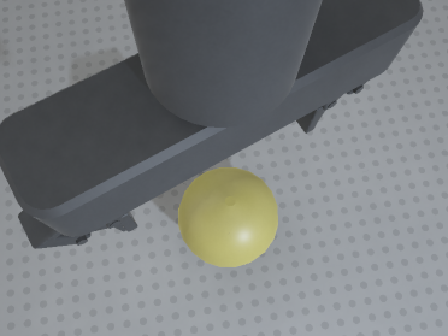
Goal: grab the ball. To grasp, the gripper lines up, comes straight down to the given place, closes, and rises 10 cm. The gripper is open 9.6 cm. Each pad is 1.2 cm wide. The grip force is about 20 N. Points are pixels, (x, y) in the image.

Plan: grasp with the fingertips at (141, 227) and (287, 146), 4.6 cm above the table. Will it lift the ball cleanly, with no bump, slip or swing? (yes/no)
no
